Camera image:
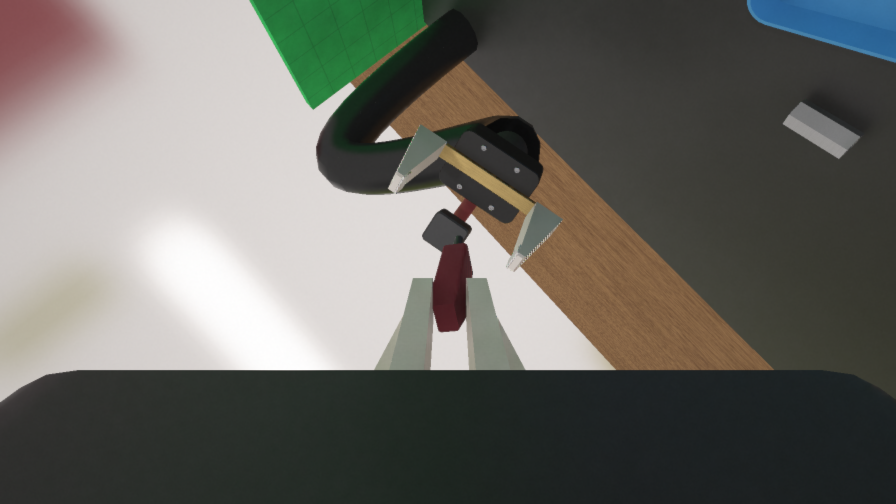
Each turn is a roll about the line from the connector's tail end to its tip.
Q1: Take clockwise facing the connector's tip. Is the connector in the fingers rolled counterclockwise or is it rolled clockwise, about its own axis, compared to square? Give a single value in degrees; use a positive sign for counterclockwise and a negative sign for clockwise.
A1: -11
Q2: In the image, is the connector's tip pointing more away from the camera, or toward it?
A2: away
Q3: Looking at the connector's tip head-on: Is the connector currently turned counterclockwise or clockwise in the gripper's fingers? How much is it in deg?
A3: clockwise, 11°
